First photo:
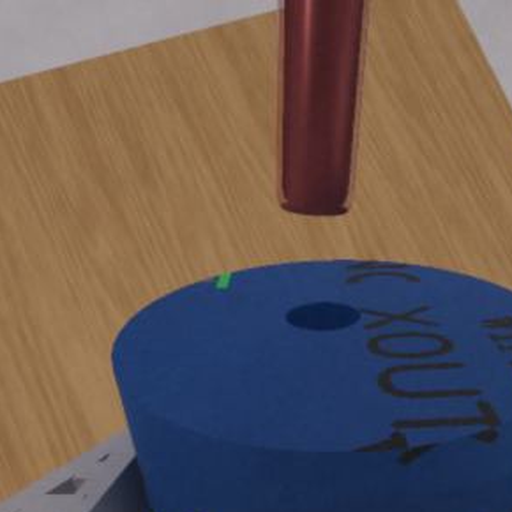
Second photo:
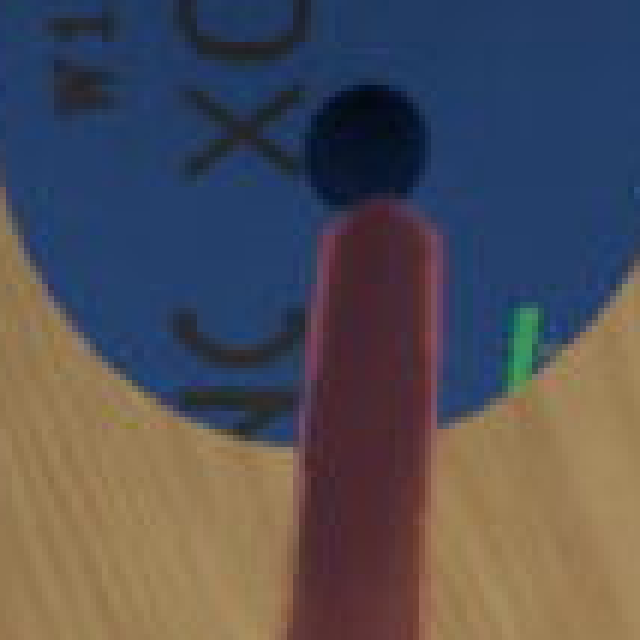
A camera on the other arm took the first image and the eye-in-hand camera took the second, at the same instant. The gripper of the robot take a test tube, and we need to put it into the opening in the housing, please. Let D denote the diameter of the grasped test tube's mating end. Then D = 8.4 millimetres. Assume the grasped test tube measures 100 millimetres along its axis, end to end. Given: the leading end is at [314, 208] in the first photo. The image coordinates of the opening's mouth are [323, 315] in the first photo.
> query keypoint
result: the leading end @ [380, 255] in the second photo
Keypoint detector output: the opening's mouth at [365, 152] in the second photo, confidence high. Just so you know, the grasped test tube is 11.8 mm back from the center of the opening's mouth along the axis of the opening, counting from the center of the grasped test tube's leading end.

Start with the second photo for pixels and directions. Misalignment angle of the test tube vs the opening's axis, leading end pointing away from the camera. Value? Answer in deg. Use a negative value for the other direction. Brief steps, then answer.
If it were straight, the test tube would be seen about 27° from end-on
It's seen about 26° from end-on
Its back end leans 27 - 26 = 1° closer to the camera, so its leading end points farther from the camera
Final answer: 1
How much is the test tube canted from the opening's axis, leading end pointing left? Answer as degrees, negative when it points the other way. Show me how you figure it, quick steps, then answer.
Leading end at [380, 255]
30 mm back along its center line: [361, 509]
If it were straight, that would be at [403, 514]
The difference has a component of 40.8 px left
At about 17.14 px/mm, that's 40.8 / 17.14 = 2.4 mm
Its back end leans asin(2.4 / 30) = 5° that way, so its leading end points right
Final answer: -5
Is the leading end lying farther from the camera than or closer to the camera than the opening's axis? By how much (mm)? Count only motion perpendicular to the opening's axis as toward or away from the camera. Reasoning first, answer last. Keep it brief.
The second photo: leading end at [380, 255], opening at [365, 152]
The first photo: leading end at [314, 208], opening at [323, 315]
Let g be the gap along the axis, d the offset away from the second photo's camera, and s the offset to the right in the second photo
s ≈ 0.4 mm
In the second photo it looks 6.1 mm out along the axis: 0.41 g + 0.91 d = 6.1
In the first photo it looks 11.5 mm out along the axis: 0.93 g + 0.36 d - 0.07 s = 11.5
Solving: g = 11.9 mm, d = 1.4 mm
Final answer: Farther, 1.4 mm
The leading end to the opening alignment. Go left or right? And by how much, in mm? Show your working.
Leading end at [380, 255], opening at [365, 152]
Gap along the axis ≈ 11.8 mm
Pushed straight in, it lands at [372, 172]
Its miss has a component of 5.6 px right
Scale that way ≈ 14.07 px/mm
Offset = 5.6 / 14.07 = 0.4 mm
Final answer: Left, 0.4 mm
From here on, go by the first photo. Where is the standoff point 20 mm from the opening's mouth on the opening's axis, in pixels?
[318, 123]
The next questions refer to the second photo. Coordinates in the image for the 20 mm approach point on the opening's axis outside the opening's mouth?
[378, 297]
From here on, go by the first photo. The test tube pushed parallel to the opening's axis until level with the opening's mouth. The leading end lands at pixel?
[317, 311]
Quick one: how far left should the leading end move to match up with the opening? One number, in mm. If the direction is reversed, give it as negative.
-0.7
